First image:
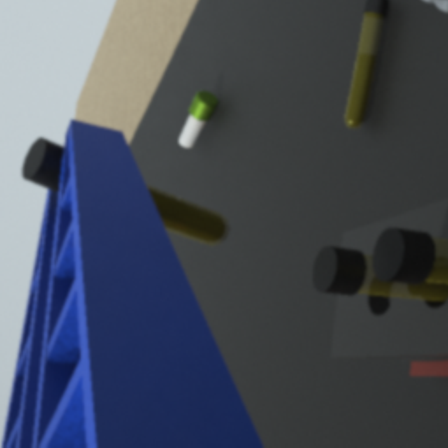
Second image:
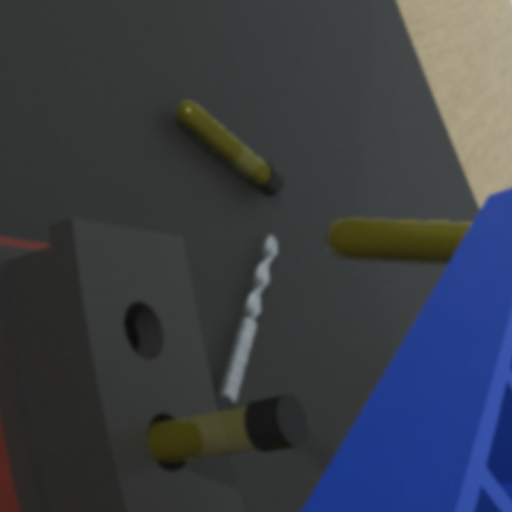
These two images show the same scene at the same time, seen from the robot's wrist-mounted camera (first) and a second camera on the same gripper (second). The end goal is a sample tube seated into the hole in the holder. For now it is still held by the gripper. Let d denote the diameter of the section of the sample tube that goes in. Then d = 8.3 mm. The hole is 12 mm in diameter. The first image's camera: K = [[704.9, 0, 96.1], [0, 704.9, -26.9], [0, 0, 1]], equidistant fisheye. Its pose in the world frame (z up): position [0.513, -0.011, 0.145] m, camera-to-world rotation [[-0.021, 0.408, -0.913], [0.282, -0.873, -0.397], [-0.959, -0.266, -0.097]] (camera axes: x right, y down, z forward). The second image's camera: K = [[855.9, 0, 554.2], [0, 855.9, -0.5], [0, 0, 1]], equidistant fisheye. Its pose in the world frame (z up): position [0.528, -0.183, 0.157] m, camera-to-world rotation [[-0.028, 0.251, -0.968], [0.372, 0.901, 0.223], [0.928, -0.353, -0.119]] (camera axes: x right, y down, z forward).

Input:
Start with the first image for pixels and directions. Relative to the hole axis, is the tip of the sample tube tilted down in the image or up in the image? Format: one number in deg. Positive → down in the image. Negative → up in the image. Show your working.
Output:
Tip at (224, 232)
50 mm back along its center line: (50, 165)
If it were straight, that would be at (26, 189)
The difference has a component of 26.5 px up in the image
At about 4.4 px/mm, that's 26.5 / 4.4 = 6.0 mm
Its rear end leans asin(6.0 / 50) = 7° that way, so its tip points down in the image
Final answer: 7
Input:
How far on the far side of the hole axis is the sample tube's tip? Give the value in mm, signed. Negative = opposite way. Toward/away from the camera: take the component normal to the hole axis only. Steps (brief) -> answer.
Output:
The first image: tip at (224, 232), hole at (381, 292)
The second image: tip at (327, 237), hole at (144, 330)
Let g be the gap along the axis, d the offset away from the first image's camera, and s the offset downward in the first image
s ≈ -9.1 mm
In the first image it looks 40.3 mm out along the axis: 0.83 g + 0.56 d + 0.02 s = 40.3
In the second image it looks -8.3 mm across the axis (down is positive): -0.94 d - 0.34 s = -8.3
Solving: g = 40.6 mm, d = 12.1 mm
Final answer: 12.1
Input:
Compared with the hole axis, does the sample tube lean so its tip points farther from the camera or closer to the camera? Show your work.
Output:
If it were straight, the sample tube would be seen about 69° from end-on
It's seen about 52° from end-on
Its rear end leans 69 - 52 = 17° closer to the camera, so its tip points farther from the camera
Final answer: Farther
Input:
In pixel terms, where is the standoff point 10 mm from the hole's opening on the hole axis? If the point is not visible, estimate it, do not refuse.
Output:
(348, 288)
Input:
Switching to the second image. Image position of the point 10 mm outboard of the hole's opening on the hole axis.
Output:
(181, 321)
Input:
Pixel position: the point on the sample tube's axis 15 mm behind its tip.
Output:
(399, 241)
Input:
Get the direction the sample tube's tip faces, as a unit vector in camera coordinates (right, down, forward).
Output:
[-0.98, 0.04, 0.18]
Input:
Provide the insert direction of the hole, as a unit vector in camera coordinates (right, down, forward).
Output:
[-0.93, 0.35, 0.12]
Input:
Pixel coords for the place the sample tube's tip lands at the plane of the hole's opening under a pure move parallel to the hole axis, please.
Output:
(169, 284)
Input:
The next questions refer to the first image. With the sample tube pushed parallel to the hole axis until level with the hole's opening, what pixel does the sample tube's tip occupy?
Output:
(362, 255)
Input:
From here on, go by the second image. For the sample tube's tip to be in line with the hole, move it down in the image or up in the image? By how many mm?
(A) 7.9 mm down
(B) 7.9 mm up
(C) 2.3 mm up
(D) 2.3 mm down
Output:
A
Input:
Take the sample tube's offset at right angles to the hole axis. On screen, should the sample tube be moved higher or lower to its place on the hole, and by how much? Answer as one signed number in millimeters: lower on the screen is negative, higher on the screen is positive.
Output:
-7.9 mm
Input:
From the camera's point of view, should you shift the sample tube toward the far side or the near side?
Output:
The near side
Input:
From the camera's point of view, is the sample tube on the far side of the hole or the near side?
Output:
The far side
